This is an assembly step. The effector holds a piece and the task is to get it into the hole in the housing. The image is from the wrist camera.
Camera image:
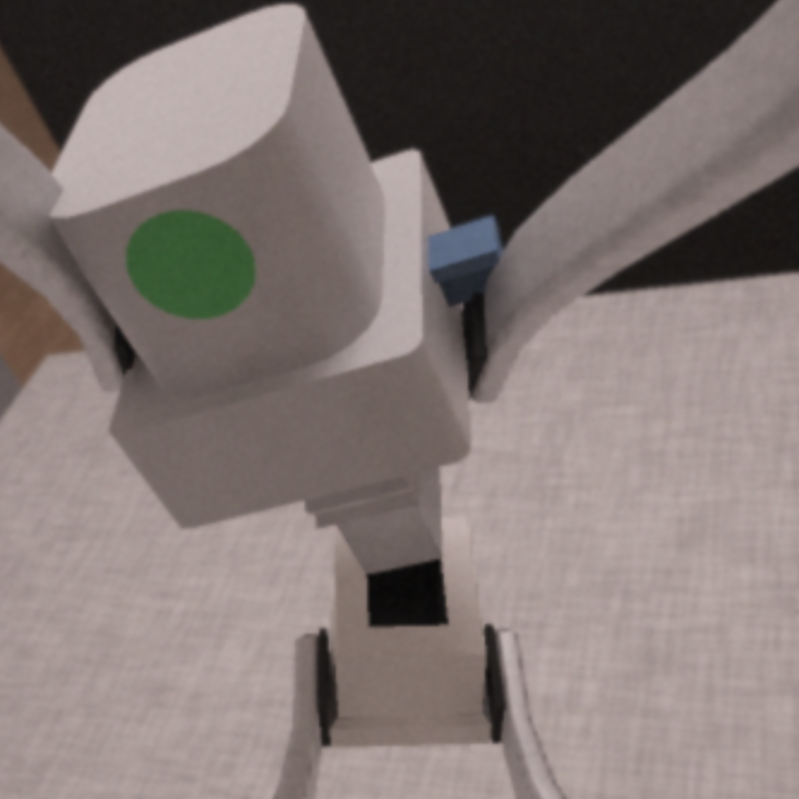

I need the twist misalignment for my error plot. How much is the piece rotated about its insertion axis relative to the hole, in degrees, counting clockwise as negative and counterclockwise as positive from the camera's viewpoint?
-4°

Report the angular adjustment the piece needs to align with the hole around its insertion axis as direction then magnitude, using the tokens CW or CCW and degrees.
CCW 4

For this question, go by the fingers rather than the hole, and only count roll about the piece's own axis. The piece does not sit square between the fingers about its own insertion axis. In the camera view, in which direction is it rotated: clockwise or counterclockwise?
Clockwise

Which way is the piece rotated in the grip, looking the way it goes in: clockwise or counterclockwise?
clockwise

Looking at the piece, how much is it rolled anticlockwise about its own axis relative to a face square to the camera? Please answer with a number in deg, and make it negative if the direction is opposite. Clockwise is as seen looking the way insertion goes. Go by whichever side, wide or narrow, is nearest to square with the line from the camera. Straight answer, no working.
-21

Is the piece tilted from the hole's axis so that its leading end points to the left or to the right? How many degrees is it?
right, 20°

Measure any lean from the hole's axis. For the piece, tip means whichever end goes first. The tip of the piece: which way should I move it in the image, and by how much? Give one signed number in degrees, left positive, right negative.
20°

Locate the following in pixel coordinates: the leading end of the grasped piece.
[405, 523]

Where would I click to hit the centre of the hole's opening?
[405, 581]

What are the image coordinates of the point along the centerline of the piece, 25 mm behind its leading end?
[344, 410]

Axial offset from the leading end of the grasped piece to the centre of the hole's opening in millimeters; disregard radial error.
13.8 mm

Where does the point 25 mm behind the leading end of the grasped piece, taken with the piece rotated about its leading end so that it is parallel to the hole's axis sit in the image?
[406, 401]

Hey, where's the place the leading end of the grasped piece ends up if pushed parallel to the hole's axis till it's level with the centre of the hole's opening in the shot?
[405, 581]

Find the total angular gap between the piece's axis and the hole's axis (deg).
20°
